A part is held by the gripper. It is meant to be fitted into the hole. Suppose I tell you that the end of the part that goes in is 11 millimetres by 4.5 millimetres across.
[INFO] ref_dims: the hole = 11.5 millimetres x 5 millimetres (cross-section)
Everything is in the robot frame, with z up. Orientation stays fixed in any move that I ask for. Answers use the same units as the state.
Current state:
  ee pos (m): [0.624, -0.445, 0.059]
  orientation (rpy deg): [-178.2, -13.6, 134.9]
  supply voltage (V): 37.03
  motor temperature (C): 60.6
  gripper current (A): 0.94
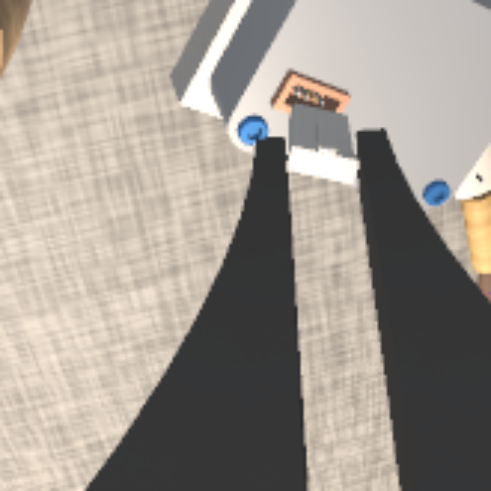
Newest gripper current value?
0.94 A
